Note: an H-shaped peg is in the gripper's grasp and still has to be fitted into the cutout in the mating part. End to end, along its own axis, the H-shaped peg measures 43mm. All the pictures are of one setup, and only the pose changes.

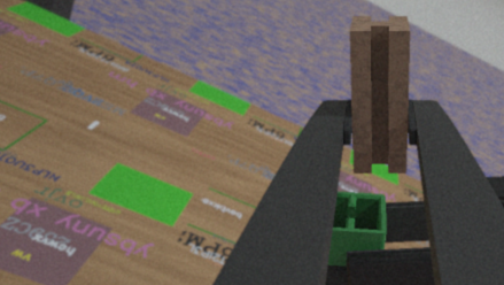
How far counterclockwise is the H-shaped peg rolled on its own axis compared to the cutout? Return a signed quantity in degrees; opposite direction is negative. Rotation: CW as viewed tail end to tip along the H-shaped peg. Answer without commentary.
0
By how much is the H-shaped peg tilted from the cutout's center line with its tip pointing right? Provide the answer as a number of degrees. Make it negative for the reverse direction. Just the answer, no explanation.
4
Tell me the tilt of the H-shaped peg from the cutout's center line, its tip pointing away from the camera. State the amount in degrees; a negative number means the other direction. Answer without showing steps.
3

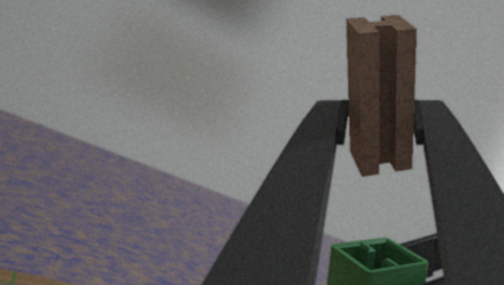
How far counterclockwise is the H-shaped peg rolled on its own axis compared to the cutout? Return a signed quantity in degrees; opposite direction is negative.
-18
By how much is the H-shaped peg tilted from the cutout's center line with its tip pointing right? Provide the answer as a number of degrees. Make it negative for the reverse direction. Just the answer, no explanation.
6
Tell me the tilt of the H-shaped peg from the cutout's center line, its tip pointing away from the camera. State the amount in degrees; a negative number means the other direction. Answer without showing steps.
21

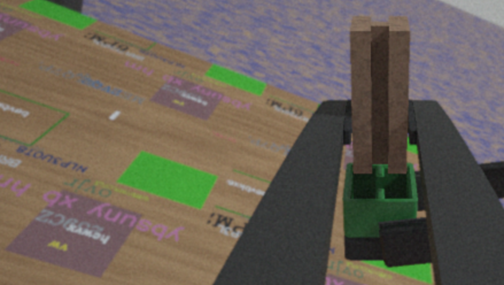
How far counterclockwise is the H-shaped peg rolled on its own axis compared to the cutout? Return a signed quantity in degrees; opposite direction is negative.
0
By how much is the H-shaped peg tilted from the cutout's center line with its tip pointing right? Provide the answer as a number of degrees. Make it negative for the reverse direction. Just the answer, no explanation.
0
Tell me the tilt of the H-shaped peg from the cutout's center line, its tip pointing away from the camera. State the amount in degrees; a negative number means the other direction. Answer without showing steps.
0
